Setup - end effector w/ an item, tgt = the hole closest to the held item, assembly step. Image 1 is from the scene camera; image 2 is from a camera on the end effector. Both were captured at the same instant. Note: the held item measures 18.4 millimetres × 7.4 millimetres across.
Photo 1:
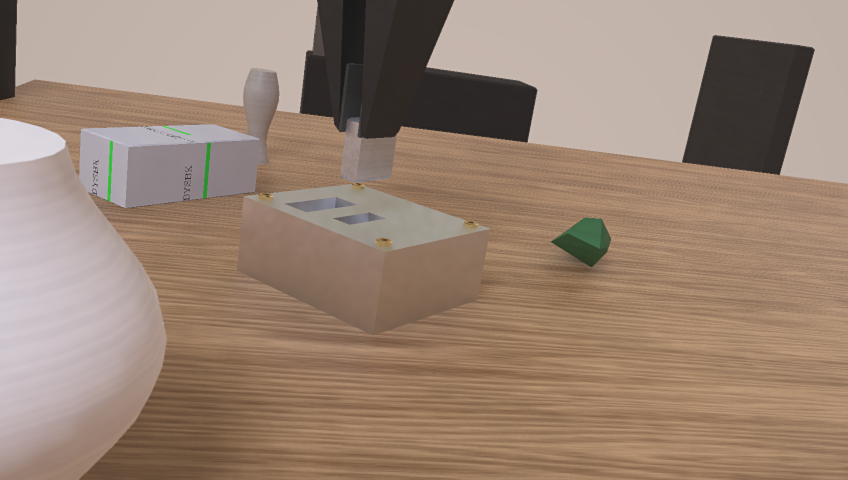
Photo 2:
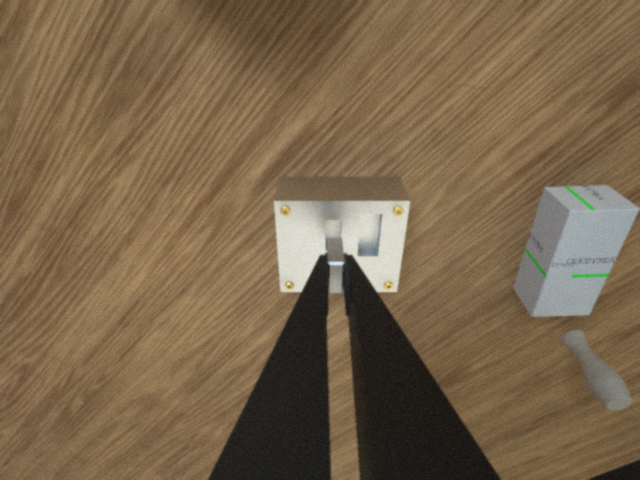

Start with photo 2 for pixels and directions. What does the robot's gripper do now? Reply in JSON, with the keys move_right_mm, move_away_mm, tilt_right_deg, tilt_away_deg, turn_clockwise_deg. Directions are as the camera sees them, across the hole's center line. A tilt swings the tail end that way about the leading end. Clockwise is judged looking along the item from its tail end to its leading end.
{"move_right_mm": 0.0, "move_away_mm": -0.2, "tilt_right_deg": 0, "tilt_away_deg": 0, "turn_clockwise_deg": 0}
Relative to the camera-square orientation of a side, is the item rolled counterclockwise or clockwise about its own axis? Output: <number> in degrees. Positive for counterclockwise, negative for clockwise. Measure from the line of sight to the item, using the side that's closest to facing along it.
-4
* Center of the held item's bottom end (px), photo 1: [365, 178]
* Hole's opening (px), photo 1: [359, 218]
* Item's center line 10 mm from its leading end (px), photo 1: [369, 150]
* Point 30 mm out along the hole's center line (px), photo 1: [371, 135]
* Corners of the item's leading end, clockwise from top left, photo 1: [343, 178], [375, 175], [386, 178], [355, 182]
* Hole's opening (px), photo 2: [333, 235]
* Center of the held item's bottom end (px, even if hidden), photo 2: [334, 252]
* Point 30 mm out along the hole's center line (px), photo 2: [335, 271]
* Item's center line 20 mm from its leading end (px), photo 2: [335, 277]
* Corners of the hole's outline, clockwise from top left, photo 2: [325, 220], [341, 220], [340, 250], [325, 250]
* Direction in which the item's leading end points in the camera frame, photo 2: [0.00, -0.55, 0.84]
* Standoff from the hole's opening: 14.5 mm
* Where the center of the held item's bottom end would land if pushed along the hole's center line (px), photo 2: [333, 236]
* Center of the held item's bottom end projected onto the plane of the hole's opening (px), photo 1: [360, 218]
